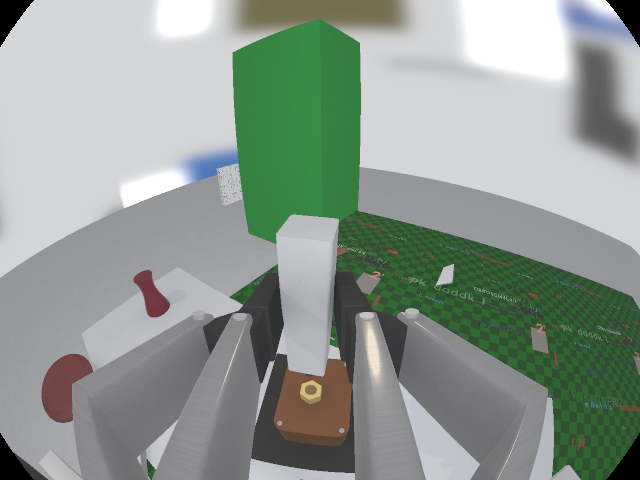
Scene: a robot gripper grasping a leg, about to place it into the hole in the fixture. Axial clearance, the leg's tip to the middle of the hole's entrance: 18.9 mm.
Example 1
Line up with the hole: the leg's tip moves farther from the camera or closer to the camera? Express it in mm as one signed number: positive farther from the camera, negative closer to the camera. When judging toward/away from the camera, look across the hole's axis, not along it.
-6.1

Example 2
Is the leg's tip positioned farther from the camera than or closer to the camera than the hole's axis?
farther

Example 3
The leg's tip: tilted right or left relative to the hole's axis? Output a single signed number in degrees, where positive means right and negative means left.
-3

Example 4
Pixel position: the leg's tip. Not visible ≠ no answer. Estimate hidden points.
(309, 372)

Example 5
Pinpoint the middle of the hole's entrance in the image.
(310, 389)

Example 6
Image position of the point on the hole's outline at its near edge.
(311, 395)

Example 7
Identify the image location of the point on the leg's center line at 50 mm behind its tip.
(309, 331)

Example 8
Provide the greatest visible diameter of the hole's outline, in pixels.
12 px

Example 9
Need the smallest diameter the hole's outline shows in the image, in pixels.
10 px

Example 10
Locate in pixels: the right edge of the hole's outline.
(316, 389)

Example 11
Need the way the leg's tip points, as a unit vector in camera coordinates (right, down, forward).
[-0.03, 0.88, 0.47]

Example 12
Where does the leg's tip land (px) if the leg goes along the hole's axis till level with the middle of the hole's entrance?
(310, 383)
